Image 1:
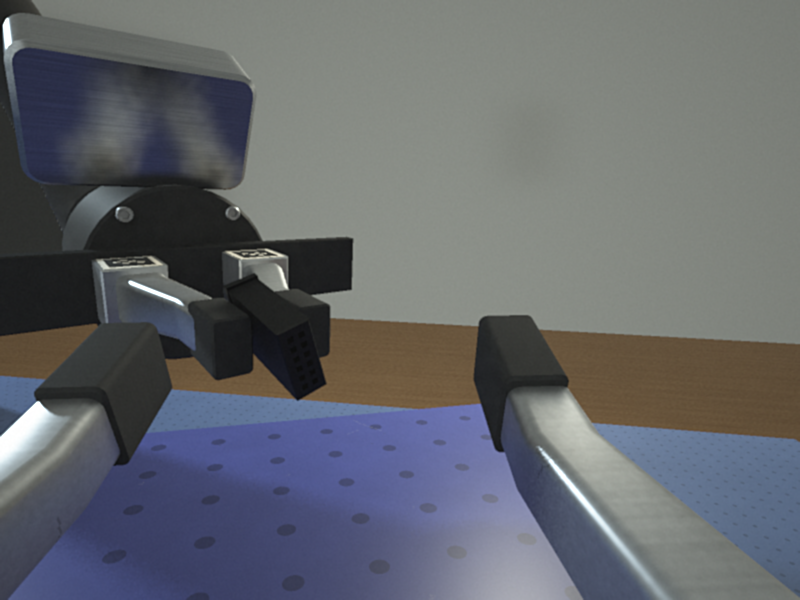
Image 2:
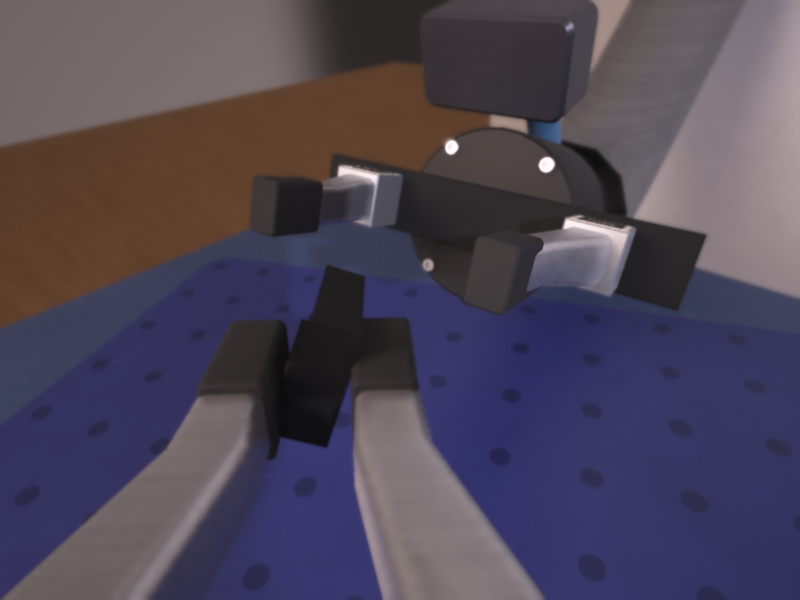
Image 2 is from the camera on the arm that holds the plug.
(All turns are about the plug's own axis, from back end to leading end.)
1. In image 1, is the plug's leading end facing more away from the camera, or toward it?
toward
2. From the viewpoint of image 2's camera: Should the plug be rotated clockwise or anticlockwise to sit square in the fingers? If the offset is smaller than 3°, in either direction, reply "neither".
anticlockwise
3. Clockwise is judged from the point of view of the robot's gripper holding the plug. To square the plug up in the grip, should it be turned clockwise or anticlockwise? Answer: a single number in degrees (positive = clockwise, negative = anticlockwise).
-18.5
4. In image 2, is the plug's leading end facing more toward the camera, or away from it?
away
